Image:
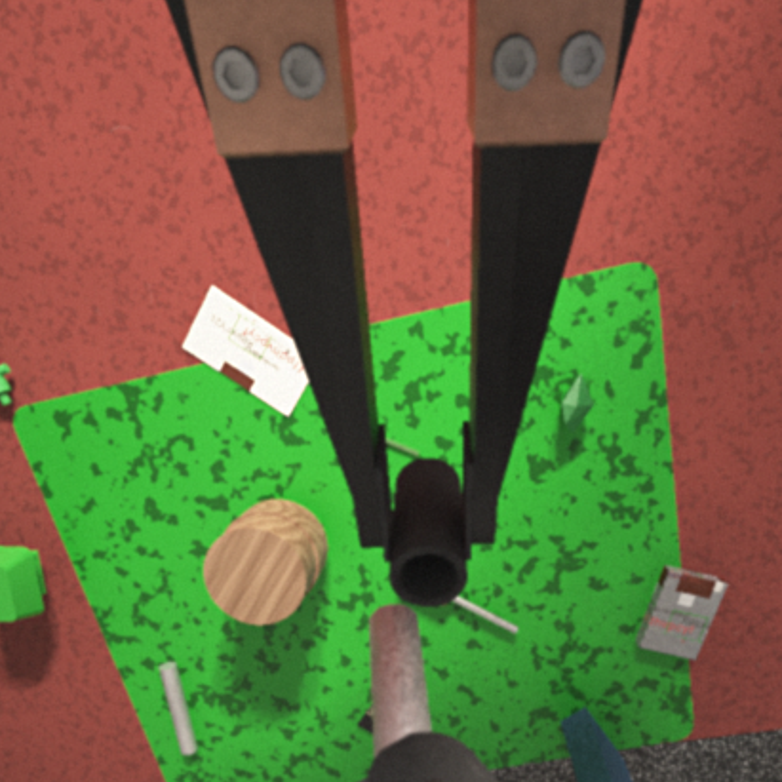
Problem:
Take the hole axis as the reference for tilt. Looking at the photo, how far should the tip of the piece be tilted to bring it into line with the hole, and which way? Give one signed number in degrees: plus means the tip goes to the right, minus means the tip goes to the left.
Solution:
5.4°

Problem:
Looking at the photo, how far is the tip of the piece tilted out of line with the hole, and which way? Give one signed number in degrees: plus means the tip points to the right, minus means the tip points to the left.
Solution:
-5.4°

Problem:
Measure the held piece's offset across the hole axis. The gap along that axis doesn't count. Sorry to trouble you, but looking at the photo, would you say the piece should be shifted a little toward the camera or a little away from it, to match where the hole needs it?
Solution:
toward

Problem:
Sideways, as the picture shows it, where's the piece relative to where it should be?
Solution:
Too far left
